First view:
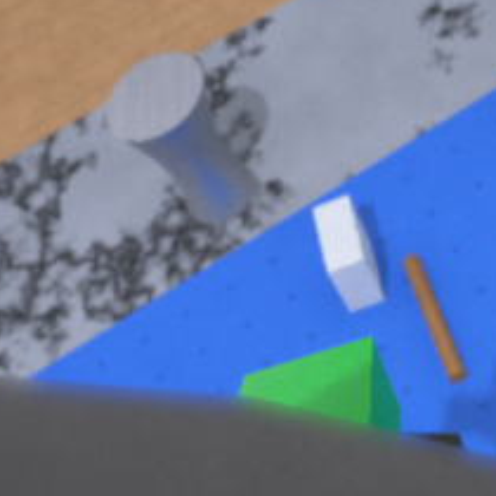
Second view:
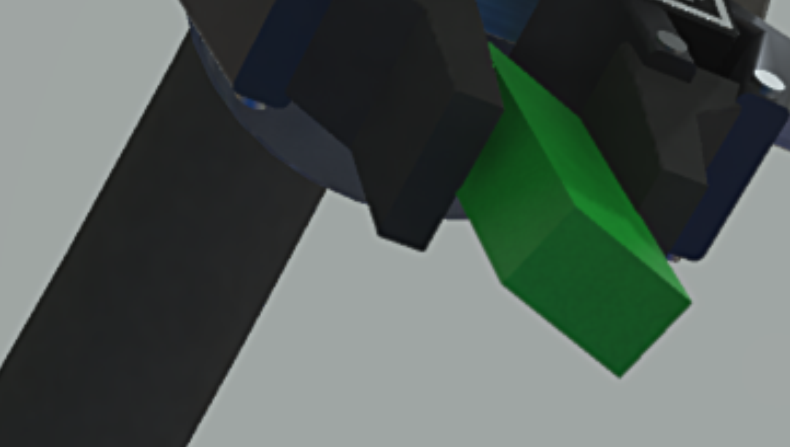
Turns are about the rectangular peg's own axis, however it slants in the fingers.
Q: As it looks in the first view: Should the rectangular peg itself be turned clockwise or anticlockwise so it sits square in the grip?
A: Clockwise

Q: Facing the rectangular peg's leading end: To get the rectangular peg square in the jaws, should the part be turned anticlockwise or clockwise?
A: Anticlockwise
